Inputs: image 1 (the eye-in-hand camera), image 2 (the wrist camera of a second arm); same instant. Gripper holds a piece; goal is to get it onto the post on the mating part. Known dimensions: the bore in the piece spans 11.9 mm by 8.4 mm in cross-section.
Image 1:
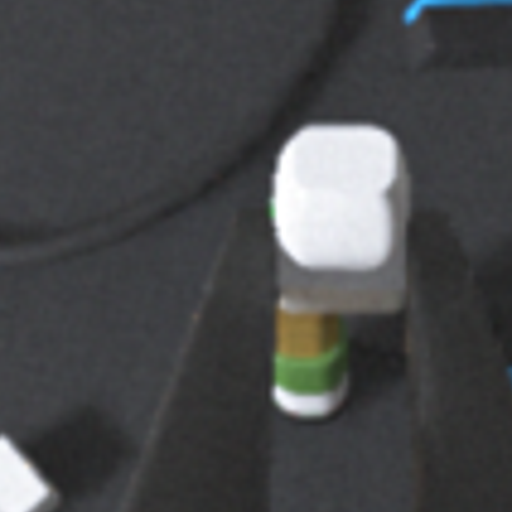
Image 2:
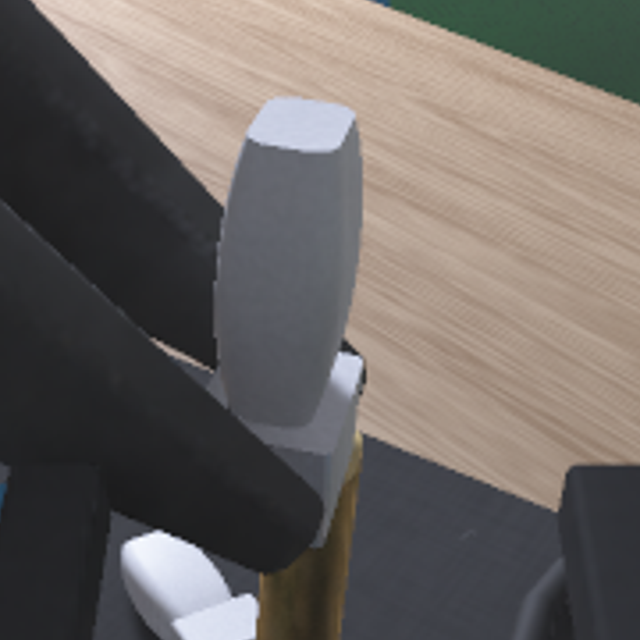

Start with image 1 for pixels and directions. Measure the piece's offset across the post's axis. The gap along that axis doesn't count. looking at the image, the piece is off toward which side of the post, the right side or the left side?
the right side
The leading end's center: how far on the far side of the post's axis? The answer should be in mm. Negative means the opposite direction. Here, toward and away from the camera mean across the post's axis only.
-3
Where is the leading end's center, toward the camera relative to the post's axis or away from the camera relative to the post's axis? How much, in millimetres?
Toward, 3 mm
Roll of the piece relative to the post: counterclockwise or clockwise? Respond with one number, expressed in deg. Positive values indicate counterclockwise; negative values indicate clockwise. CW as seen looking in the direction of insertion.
0
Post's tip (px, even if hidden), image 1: (294, 246)
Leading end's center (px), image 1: (342, 267)
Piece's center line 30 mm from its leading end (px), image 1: (342, 176)
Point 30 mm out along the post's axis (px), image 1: (284, 151)
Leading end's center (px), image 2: (272, 483)
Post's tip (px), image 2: (317, 450)
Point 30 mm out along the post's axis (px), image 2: (347, 151)
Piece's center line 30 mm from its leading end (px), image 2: (298, 173)
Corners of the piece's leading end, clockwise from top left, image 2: (228, 423), (354, 446), (321, 552), (181, 525)
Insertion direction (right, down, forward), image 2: [-0.09, 0.87, 0.48]
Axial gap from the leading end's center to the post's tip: 0 mm
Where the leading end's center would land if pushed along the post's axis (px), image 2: (272, 485)
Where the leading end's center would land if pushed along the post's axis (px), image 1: (342, 267)
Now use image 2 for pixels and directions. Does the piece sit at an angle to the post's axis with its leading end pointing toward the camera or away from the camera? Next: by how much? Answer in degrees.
0°
